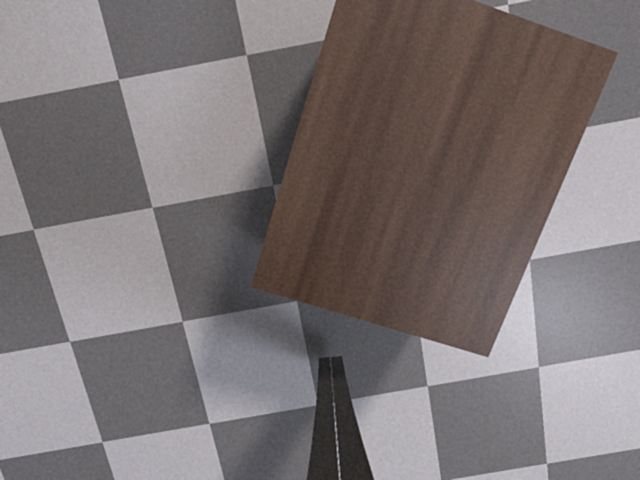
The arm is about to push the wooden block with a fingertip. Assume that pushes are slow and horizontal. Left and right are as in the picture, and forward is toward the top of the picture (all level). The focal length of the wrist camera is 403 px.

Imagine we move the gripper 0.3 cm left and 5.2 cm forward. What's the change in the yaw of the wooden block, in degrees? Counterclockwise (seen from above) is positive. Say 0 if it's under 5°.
-22
